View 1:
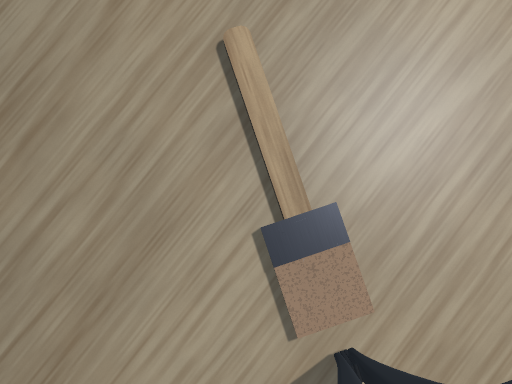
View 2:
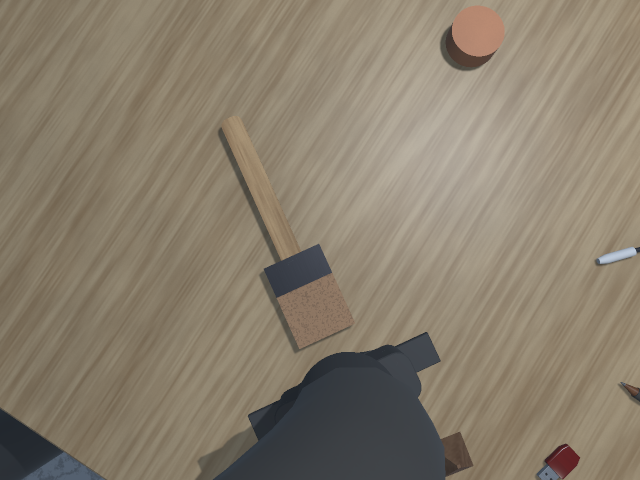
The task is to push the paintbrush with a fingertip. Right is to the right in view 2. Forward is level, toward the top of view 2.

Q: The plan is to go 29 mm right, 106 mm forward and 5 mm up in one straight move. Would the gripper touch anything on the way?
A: Yes
